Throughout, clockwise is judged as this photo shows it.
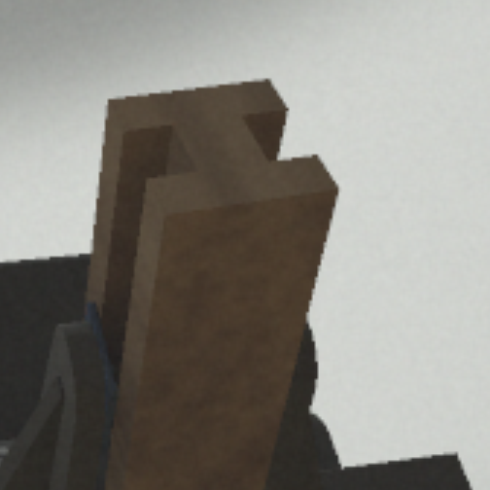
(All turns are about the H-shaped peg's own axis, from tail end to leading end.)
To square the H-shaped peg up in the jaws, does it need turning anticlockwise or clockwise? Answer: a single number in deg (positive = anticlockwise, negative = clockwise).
-5
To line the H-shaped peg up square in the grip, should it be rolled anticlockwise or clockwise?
clockwise
